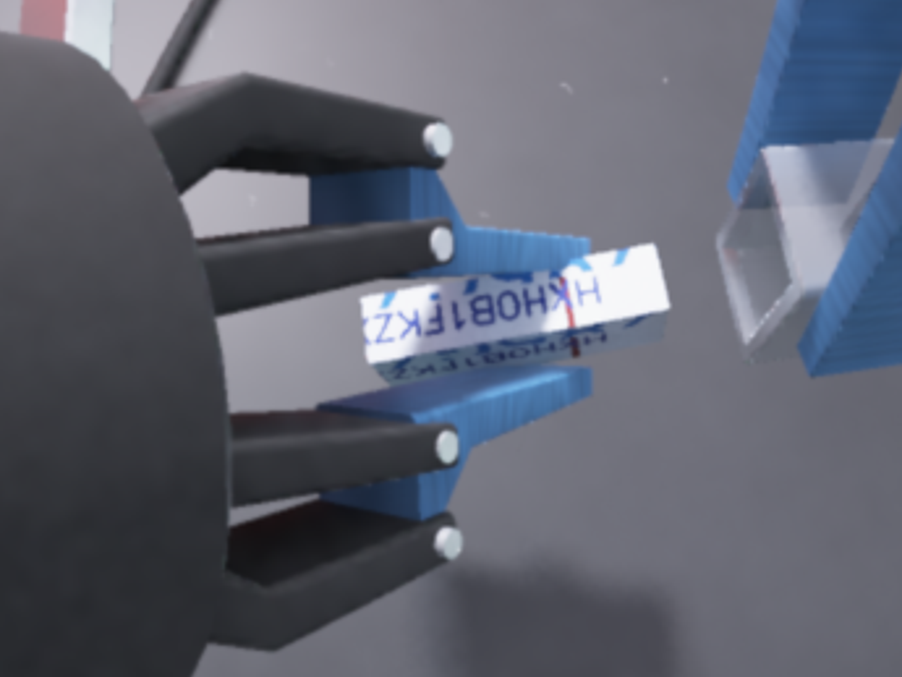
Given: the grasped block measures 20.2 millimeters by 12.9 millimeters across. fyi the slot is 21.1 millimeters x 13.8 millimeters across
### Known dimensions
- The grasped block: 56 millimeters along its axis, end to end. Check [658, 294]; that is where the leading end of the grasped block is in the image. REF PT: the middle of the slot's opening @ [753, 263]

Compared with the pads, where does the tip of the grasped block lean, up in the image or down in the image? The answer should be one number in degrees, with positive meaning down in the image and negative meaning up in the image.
-9

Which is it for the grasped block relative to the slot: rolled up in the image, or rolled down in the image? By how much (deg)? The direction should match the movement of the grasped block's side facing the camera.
1° down

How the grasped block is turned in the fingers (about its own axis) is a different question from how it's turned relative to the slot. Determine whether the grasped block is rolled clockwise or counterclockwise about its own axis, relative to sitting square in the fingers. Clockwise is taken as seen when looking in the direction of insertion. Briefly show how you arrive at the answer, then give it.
Across its tip, its midline runs from [651, 265] to [665, 325]
Square in the fingers, that would run from [652, 262] to [664, 326]
So it's rolled about 24° counterclockwise
So: counterclockwise

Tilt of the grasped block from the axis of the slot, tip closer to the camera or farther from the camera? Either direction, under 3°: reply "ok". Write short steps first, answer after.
If it were straight, the grasped block would be seen about 77° from end-on
It's seen about 83° from end-on
Its back end leans 83 - 77 = 6° farther from the camera, so its tip points closer to the camera
So: closer

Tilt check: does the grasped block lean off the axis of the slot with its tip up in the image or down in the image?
up

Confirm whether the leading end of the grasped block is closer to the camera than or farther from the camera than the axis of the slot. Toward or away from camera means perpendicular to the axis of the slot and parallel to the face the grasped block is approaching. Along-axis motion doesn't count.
farther

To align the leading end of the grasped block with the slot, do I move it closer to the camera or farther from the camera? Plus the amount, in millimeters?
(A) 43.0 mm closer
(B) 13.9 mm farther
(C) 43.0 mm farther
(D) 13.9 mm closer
A

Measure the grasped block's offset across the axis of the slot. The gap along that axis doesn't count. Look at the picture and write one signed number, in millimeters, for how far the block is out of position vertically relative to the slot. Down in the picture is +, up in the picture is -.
+3.4 mm

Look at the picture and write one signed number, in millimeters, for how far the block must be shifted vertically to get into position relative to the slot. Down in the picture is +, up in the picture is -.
-3.4 mm

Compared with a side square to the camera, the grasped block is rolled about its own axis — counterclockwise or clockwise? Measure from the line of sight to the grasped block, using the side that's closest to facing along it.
counterclockwise
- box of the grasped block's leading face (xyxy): [649, 244, 668, 340]
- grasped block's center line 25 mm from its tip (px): [533, 318]
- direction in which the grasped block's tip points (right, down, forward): [0.98, -0.18, 0.00]
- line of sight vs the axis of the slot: 70°
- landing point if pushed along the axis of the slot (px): [683, 291]
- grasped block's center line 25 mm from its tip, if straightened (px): [532, 308]
